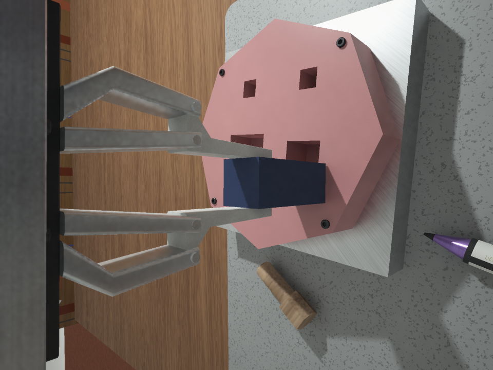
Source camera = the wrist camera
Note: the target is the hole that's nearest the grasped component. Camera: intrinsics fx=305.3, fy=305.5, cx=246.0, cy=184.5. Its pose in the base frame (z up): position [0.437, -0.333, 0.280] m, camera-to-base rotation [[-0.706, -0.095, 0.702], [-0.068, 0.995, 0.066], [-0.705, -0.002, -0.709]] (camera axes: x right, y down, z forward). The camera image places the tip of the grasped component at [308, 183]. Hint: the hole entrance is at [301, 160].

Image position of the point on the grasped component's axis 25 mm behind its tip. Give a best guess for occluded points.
[288, 183]
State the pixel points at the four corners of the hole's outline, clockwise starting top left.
[287, 140], [320, 140], [316, 181], [284, 178]
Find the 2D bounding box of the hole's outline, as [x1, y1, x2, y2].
[284, 140, 320, 181]
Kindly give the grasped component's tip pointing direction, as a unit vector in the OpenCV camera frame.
[0.69, 0.00, 0.73]
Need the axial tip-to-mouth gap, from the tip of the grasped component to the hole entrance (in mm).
2
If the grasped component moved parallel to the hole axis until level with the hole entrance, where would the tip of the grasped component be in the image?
[309, 183]
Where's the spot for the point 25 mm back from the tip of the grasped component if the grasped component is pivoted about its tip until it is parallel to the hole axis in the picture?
[287, 183]
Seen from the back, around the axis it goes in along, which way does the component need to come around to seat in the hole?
Clockwise
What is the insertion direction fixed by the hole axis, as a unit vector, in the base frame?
[0.00, 0.00, -1.00]
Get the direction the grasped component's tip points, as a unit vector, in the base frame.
[0.03, 0.00, -1.00]
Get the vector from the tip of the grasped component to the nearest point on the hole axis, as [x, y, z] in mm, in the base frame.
[9.0, -16.6, 0.0]
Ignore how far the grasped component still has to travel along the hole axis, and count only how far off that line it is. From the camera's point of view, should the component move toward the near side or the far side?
Toward the far side.
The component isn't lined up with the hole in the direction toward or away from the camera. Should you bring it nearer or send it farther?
Farther
